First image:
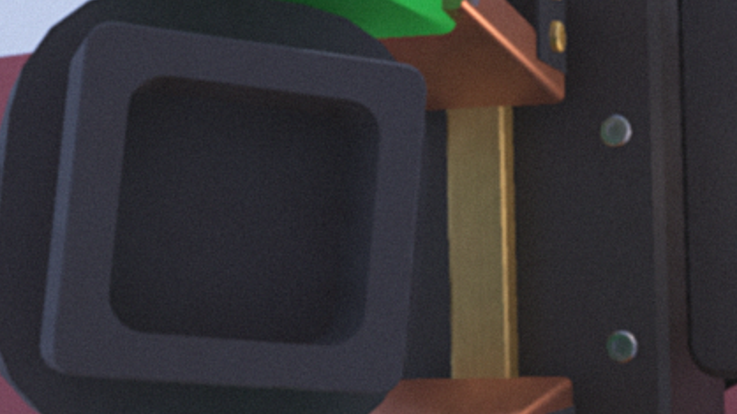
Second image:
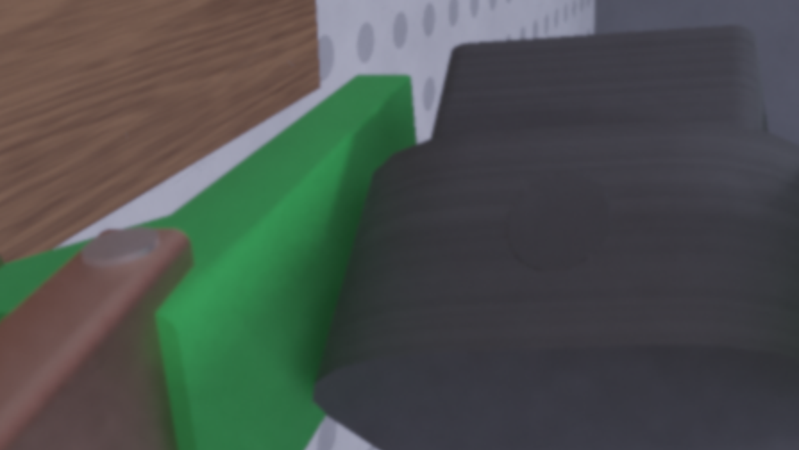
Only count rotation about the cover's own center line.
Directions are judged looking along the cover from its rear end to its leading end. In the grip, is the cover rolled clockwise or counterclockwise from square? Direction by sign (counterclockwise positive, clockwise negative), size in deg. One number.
6
